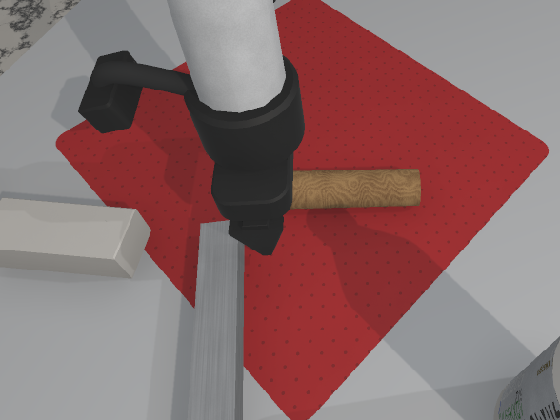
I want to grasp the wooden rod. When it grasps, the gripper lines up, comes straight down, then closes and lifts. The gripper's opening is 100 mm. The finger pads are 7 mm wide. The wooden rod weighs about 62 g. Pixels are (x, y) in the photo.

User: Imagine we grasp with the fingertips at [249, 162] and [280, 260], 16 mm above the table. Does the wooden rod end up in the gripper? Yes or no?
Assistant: No
